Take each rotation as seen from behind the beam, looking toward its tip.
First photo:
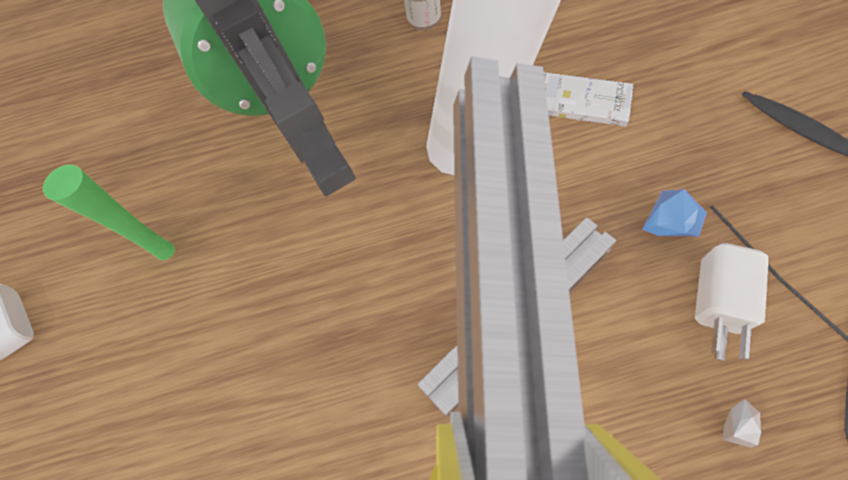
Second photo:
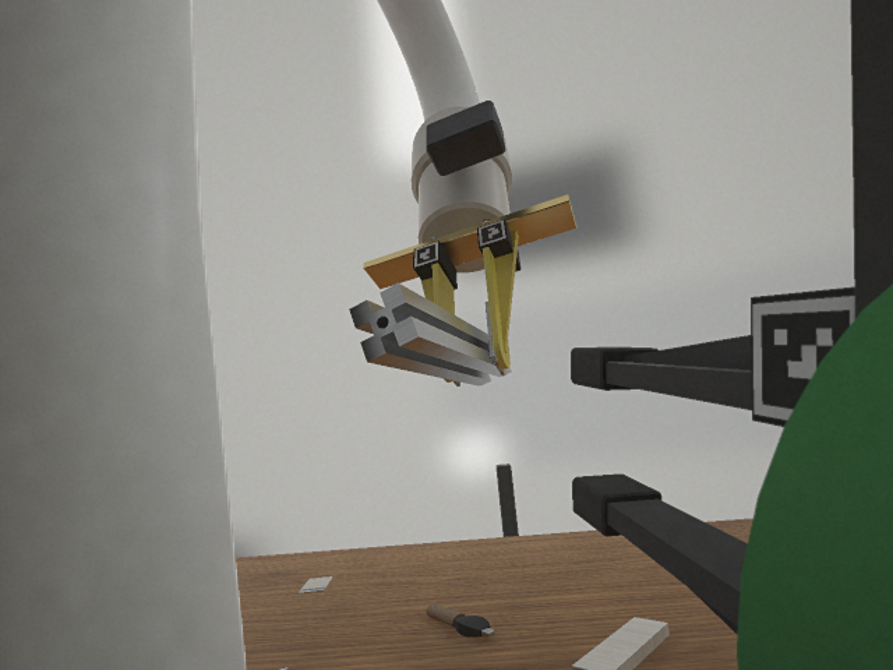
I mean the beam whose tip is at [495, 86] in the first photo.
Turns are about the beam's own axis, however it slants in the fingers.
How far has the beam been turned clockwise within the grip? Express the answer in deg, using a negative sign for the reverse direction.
11

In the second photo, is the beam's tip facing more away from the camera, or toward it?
toward
